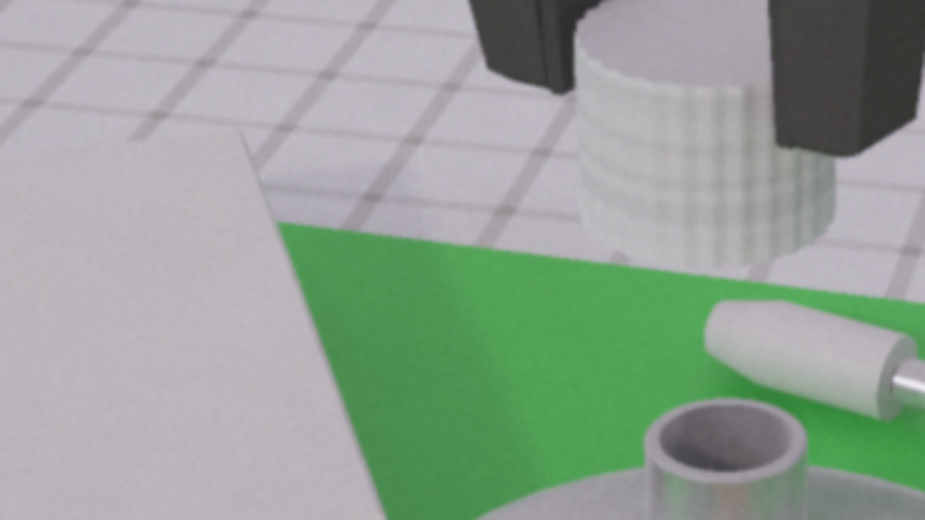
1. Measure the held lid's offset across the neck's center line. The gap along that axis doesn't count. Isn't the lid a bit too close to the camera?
No
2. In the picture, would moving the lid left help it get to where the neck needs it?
No
